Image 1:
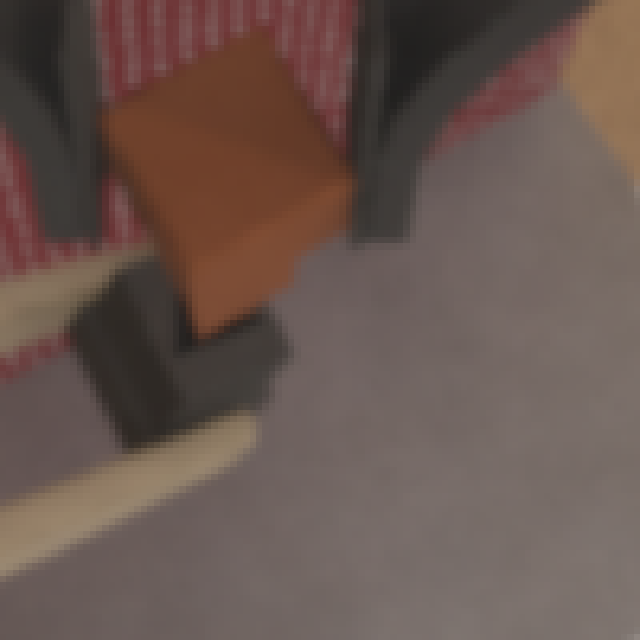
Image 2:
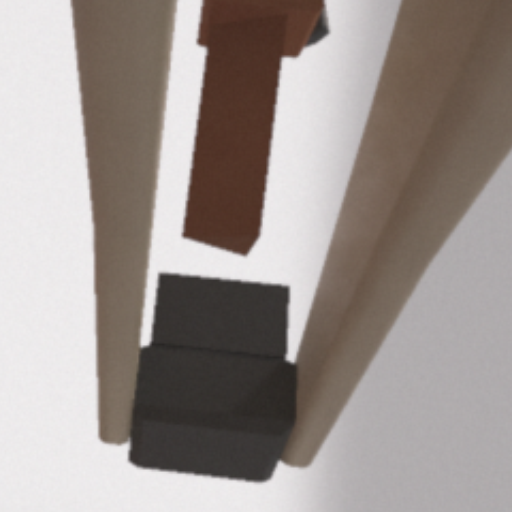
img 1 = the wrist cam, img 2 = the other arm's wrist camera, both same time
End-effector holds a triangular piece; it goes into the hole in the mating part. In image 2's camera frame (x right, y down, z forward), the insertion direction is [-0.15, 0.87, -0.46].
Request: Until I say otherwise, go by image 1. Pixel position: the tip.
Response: (230, 284)
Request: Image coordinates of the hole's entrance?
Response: (207, 310)
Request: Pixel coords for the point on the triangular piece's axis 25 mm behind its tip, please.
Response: (229, 237)
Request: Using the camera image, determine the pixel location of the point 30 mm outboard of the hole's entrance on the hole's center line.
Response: (272, 224)
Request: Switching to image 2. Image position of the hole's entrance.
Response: (217, 308)
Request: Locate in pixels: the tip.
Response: (229, 243)
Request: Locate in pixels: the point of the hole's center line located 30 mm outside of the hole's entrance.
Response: (227, 177)
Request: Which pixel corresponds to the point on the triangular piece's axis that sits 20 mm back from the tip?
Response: (242, 140)
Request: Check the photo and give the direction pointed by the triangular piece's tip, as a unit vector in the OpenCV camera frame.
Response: [-0.14, 0.98, -0.12]
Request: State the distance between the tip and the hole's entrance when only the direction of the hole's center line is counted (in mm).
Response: 13.4
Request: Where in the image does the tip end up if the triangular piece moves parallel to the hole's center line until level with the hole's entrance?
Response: (224, 305)
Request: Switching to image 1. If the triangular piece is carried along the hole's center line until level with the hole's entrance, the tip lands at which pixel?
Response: (203, 320)
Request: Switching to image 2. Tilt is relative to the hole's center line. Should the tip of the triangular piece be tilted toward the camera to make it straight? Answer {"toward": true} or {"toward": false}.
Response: {"toward": true}
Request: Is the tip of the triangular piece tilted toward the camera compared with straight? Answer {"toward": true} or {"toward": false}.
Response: {"toward": false}
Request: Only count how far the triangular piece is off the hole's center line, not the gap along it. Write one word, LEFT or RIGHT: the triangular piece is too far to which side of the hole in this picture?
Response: RIGHT
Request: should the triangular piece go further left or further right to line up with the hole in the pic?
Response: further left
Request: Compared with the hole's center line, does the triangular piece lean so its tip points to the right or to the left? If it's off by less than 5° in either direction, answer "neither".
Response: neither
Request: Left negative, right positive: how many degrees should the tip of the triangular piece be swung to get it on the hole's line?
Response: 3°
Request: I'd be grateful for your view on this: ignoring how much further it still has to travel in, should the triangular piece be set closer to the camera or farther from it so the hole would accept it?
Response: farther
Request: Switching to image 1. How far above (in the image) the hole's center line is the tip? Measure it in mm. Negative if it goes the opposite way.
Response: -1.6
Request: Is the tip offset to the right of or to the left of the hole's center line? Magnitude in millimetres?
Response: 0.6 mm left
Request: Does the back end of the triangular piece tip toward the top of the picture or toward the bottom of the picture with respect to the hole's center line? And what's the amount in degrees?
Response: 11° down
